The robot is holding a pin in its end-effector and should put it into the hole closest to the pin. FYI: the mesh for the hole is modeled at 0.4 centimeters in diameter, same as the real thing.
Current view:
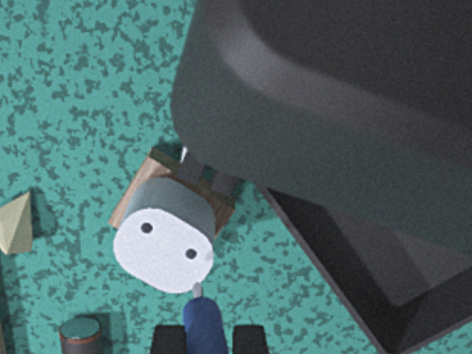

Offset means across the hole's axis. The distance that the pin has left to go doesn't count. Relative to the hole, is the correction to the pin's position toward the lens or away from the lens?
Toward the lens
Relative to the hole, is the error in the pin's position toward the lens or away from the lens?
Away from the lens
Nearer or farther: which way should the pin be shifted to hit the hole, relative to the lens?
Nearer
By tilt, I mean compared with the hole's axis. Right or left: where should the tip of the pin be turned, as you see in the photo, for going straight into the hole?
right
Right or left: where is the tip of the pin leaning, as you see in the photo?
left
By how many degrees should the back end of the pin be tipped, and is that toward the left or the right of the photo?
5°, toward the left.
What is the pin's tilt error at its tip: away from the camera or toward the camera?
The tip is off by 8° away from the camera.
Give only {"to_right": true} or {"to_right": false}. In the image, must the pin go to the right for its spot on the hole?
{"to_right": false}
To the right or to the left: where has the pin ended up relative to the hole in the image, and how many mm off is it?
To the right, 2.8 mm
